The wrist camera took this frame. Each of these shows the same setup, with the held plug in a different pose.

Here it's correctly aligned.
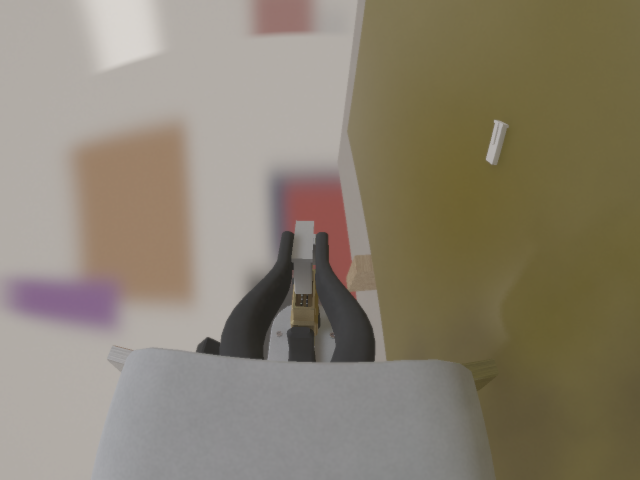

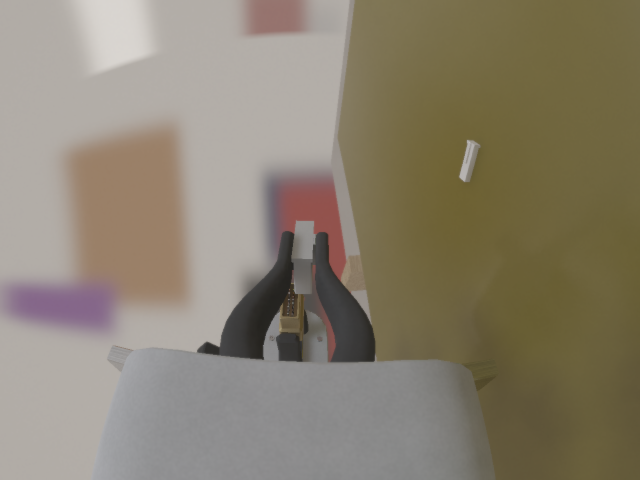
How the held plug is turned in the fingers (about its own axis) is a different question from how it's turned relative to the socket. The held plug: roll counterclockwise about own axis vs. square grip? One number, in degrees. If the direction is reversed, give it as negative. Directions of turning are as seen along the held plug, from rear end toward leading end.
0
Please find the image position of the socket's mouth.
[290, 299]

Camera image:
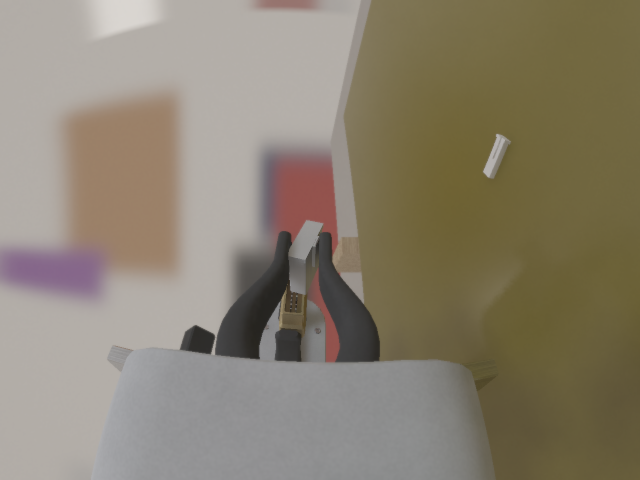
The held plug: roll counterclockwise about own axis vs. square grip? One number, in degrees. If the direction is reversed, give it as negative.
-16
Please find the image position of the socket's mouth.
[294, 292]

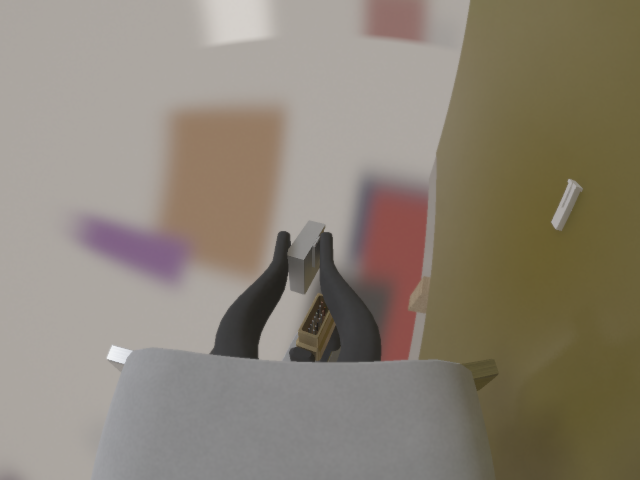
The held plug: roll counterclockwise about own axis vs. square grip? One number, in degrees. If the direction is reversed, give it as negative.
-20
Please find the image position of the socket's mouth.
[318, 314]

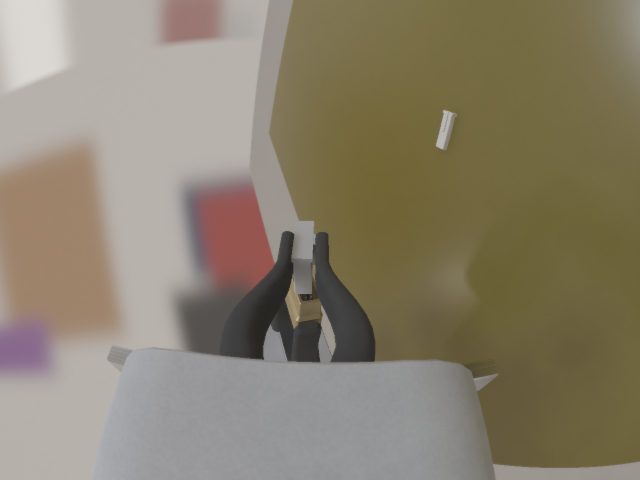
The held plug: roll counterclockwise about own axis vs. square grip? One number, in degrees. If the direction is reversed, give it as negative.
0
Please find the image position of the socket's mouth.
[303, 281]
